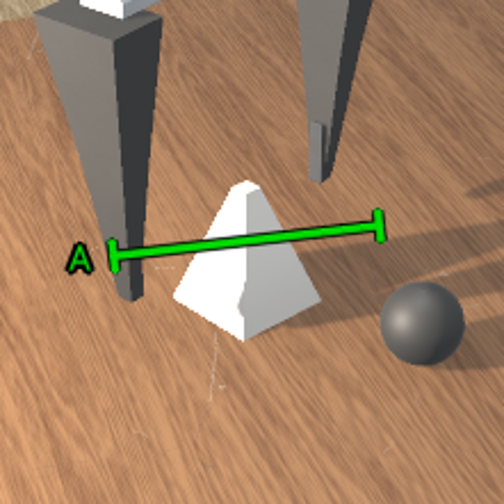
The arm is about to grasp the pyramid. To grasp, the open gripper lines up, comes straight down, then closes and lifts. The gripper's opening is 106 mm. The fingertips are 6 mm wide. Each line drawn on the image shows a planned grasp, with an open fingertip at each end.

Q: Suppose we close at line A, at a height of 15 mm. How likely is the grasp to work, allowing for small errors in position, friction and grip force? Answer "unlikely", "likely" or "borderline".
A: unlikely
